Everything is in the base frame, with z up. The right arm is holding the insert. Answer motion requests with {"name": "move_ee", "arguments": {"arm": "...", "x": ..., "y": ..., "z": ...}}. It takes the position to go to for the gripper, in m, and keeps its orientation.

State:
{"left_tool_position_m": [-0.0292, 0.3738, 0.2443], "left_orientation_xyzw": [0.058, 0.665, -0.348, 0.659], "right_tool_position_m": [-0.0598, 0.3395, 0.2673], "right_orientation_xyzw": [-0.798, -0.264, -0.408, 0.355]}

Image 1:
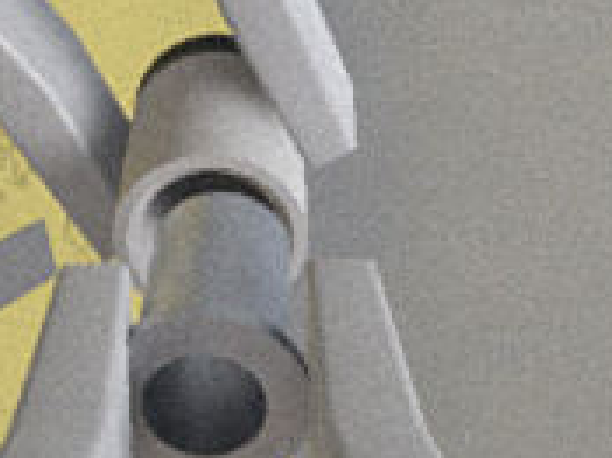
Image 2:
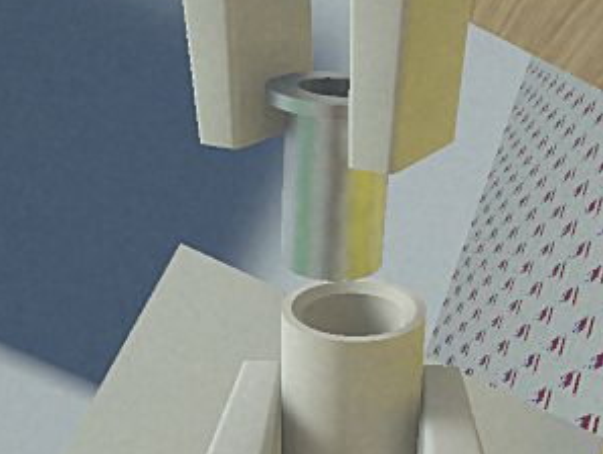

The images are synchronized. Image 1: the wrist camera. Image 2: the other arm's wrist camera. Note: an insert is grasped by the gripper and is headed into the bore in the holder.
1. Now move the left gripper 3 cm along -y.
{"name": "move_ee", "arguments": {"arm": "left", "x": -0.0292, "y": 0.3438, "z": 0.2443}}
